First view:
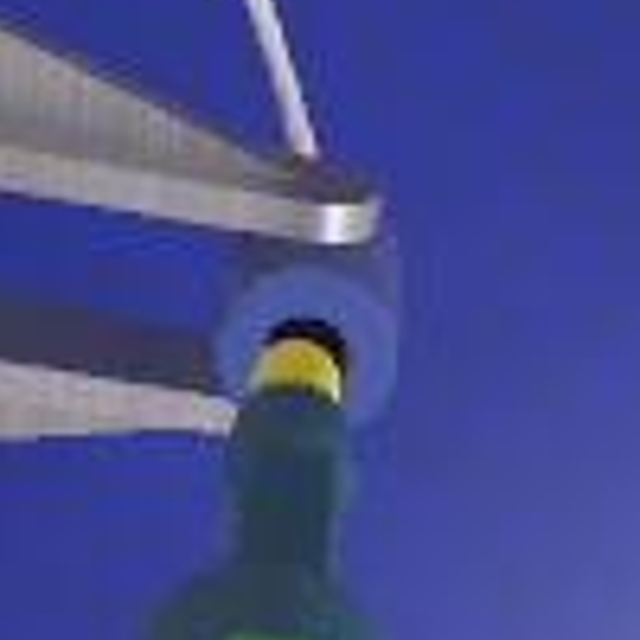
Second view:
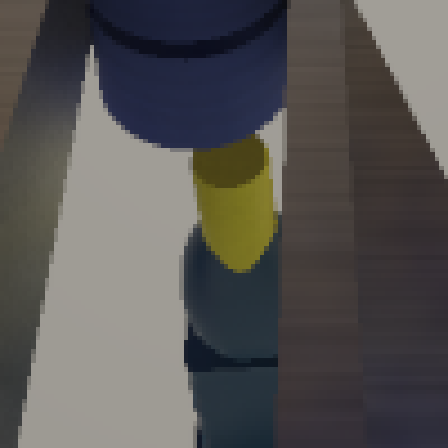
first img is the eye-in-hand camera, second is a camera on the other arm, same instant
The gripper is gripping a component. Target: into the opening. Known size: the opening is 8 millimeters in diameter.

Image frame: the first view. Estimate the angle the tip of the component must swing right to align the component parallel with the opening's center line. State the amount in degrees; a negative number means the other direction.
+1
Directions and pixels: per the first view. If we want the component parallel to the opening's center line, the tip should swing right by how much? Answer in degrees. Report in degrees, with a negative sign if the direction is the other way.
+1
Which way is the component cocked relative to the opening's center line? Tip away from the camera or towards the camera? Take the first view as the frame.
away
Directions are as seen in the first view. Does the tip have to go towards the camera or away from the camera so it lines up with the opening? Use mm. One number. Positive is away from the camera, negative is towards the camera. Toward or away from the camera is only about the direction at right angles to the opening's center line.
+2
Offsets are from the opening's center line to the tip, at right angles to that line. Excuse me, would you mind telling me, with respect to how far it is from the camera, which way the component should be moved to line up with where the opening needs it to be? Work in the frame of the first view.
Farther from the camera
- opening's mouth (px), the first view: (305, 356)
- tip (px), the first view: (296, 379)
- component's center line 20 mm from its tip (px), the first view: (286, 475)
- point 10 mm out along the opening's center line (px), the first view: (299, 403)
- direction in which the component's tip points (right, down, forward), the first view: [-0.04, -0.55, 0.83]
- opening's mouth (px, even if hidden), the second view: (197, 77)
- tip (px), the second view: (229, 157)
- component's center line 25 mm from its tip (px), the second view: (250, 306)
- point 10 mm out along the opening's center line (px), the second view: (203, 150)
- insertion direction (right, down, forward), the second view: [0.01, -0.74, -0.67]
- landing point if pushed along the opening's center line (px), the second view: (224, 81)
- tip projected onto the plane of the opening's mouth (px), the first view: (303, 331)
